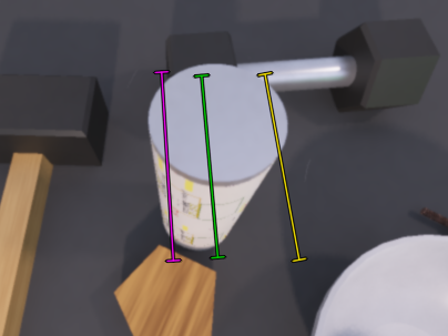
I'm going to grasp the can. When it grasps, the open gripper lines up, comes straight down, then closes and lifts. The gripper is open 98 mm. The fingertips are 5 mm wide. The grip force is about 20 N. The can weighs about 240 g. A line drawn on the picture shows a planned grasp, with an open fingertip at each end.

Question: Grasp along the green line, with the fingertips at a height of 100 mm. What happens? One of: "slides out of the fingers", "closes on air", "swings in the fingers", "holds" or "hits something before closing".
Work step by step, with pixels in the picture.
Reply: Open fingertips: (201, 75) and (217, 257)
Way in: clear.
The fingers overlap it by 34 mm from their tips.
Width at the pads: 52 mm
Once gripped, the pads press on it head-on.
Weight: about 240 g
Center of mass: (203, 184), 1 mm horizontally from the middle of where it's gripped
The pads can hold that.
Answer: holds
